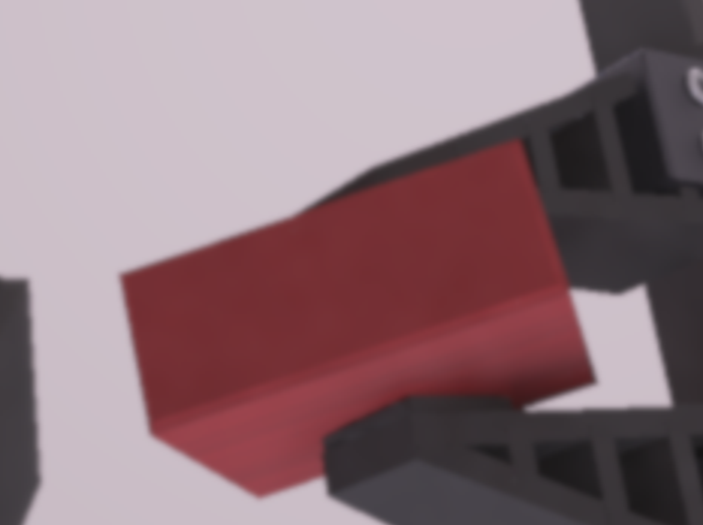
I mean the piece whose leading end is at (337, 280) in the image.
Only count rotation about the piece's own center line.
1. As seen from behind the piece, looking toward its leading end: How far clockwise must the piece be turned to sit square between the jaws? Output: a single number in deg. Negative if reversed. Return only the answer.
-7
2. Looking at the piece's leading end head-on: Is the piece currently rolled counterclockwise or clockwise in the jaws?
Counterclockwise
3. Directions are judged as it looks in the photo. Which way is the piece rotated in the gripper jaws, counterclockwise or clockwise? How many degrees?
7° counterclockwise
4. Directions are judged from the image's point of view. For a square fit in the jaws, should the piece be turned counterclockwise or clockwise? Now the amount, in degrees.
7° clockwise
